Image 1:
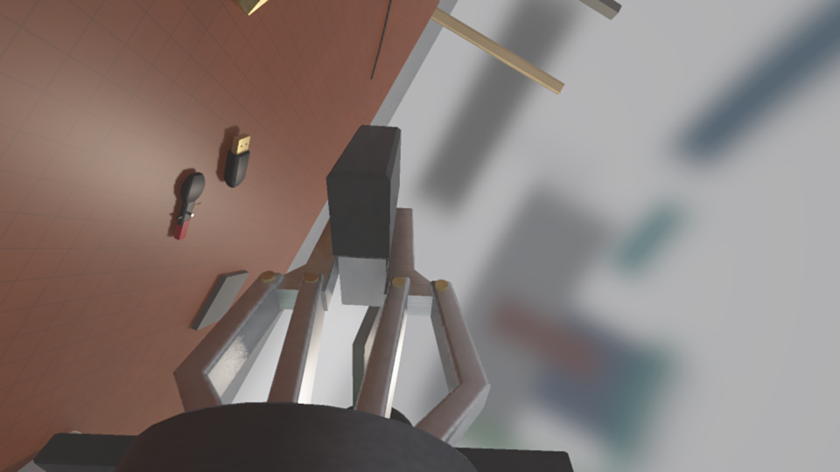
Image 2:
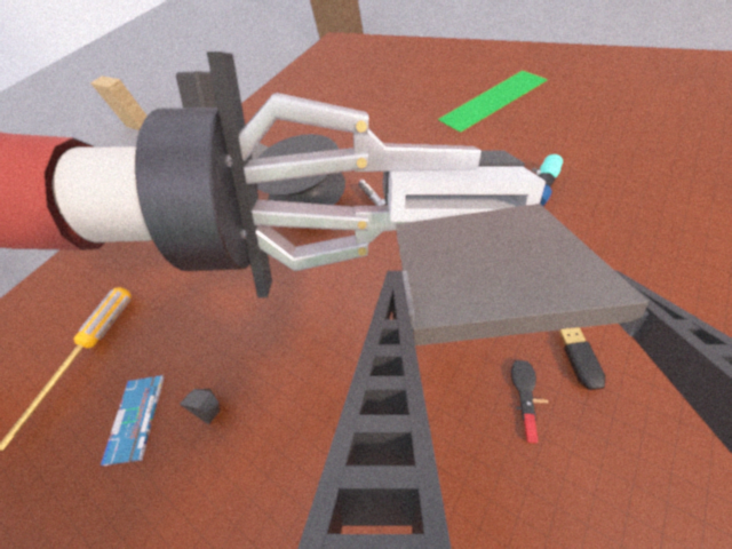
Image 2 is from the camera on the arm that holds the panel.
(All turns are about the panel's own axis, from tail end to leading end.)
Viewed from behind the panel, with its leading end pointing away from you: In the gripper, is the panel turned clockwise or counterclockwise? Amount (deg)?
9.0° counterclockwise
